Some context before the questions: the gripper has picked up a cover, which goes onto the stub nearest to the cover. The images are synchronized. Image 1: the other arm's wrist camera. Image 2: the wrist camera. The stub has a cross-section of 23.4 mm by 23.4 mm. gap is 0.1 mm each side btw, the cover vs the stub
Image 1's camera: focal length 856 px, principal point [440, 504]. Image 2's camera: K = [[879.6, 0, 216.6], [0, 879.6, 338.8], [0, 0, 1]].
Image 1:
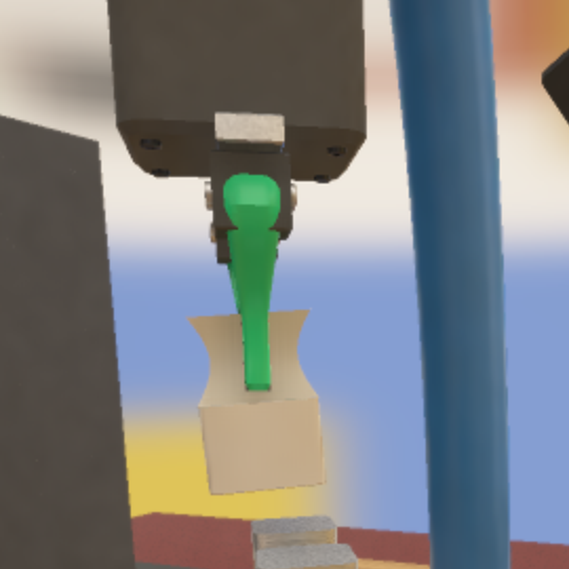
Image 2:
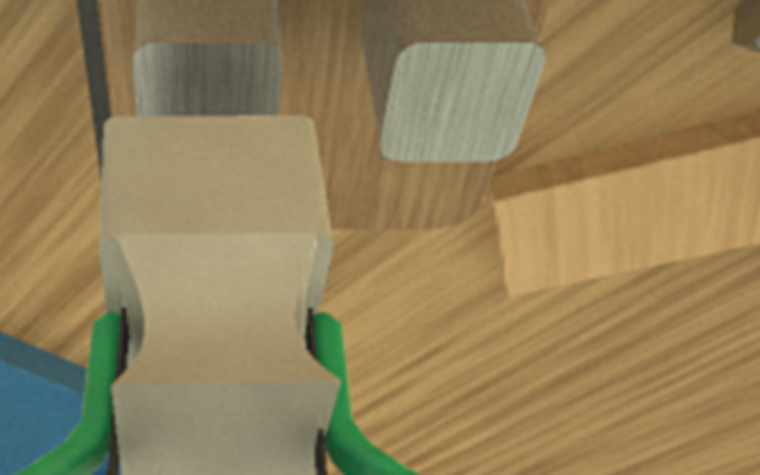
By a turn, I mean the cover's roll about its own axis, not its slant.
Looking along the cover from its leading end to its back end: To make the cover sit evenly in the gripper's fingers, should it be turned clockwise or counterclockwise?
clockwise
